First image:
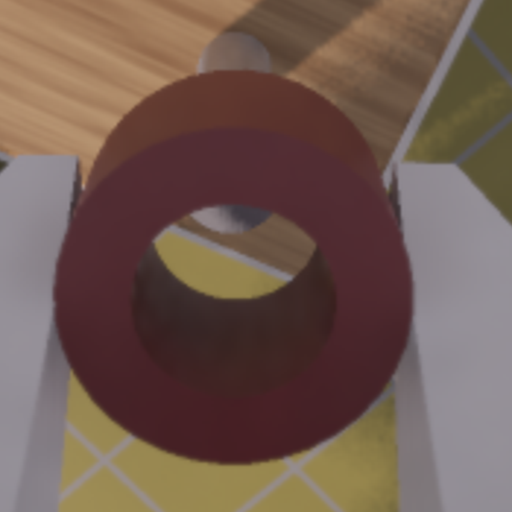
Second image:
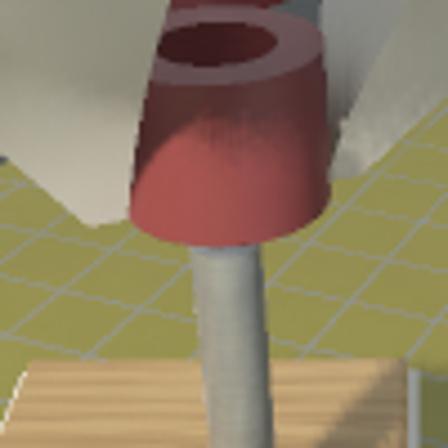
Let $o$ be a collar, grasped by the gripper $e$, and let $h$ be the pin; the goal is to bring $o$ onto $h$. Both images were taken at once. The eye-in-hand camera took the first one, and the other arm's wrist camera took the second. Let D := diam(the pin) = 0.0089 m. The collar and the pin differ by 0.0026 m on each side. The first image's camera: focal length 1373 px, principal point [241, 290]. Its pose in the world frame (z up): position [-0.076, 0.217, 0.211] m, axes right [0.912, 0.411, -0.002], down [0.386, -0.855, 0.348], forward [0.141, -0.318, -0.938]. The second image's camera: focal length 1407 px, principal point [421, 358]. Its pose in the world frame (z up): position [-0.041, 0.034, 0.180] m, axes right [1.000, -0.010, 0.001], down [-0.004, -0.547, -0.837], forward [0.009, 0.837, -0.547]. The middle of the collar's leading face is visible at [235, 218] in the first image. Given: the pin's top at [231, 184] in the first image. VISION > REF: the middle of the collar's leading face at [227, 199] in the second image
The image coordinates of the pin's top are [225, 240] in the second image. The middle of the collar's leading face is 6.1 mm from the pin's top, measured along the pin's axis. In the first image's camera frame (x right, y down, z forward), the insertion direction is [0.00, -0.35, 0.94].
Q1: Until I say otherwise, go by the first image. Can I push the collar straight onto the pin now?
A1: Yes. It's lined up and straight, so guide it straight on.
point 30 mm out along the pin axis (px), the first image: [226, 310]
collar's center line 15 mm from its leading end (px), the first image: [234, 281]
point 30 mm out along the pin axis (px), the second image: [204, 3]
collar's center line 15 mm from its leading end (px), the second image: [218, 81]
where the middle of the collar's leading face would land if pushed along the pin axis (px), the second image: [231, 244]
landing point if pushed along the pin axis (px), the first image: [236, 197]
